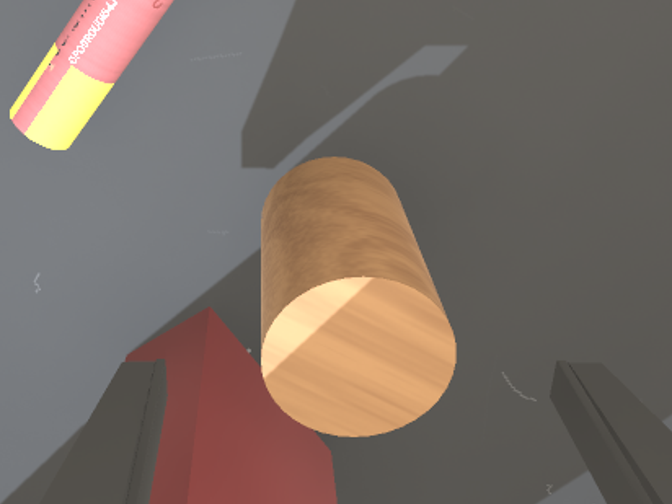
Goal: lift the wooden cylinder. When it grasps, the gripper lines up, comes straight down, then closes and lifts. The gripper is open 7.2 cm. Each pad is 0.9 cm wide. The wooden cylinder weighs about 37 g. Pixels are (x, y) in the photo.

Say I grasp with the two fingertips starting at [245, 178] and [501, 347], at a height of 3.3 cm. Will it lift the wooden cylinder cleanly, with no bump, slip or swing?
Yes
